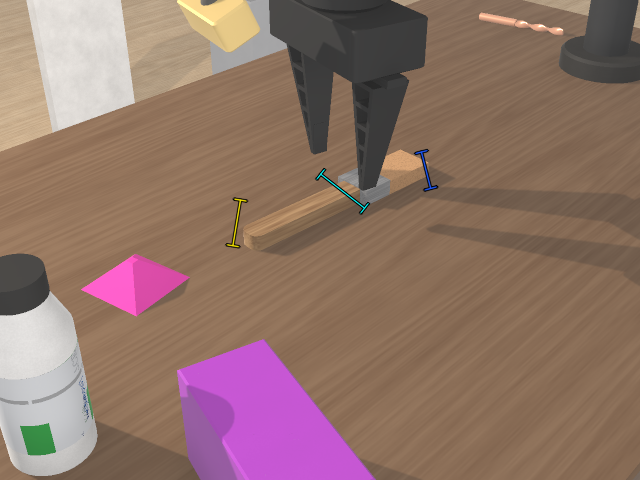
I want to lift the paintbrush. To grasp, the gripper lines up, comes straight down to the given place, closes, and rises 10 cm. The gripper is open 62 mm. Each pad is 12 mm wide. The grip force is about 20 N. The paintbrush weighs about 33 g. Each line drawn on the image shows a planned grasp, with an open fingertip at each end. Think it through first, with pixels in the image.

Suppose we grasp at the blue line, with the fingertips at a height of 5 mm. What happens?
Open fingertips: (421, 152) and (430, 188)
Way in: clear.
The fingers overlap it by 7 mm from their tips.
They meet a corner or a slope.
That's too steep for friction to hold.
Answer: It slips out as the fingers close.
